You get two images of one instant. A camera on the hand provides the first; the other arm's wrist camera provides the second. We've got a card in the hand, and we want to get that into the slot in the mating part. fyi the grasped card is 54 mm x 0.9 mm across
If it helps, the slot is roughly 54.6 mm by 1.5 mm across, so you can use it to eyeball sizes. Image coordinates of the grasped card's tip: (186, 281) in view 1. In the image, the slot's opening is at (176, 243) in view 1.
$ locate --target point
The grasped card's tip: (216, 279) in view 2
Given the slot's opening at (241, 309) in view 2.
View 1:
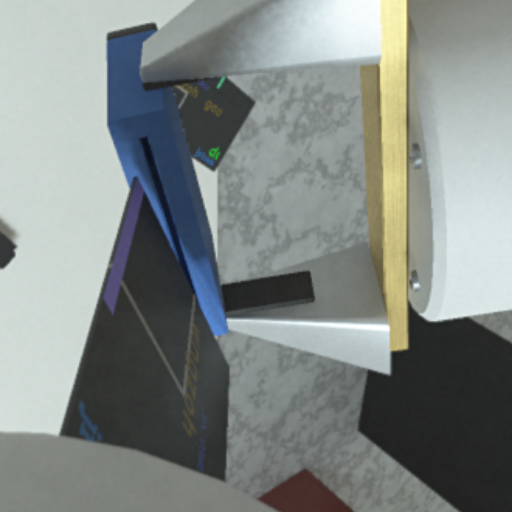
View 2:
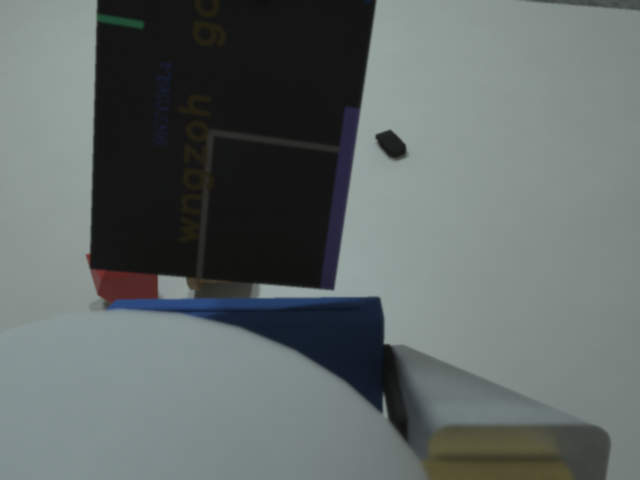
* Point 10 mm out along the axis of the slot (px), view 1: (179, 272)
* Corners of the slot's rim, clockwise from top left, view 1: (140, 142), (148, 141), (204, 321), (198, 323)
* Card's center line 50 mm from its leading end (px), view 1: (164, 454)
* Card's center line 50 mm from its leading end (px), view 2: (237, 45)
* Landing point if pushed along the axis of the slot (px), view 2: (220, 310)
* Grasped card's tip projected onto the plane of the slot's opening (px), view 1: (183, 258)
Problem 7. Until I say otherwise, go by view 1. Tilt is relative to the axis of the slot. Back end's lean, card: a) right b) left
b
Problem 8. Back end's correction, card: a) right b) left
a
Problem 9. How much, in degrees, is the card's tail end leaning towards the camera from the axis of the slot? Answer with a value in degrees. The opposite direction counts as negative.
8
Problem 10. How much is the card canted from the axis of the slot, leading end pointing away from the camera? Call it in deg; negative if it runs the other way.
8
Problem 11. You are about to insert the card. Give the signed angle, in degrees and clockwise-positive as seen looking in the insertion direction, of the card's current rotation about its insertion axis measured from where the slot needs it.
-9°
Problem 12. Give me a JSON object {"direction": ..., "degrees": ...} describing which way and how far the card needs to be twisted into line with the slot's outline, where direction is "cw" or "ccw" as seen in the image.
{"direction": "cw", "degrees": 9}
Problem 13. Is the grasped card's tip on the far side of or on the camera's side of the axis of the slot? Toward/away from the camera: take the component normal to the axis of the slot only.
Far side
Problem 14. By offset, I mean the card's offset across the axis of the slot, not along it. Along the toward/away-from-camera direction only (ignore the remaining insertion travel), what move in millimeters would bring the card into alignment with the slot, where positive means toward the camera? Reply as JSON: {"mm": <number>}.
{"mm": 5}
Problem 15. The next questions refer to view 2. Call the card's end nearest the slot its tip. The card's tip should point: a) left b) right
b
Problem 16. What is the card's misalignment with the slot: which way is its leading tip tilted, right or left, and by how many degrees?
Left, 11 degrees
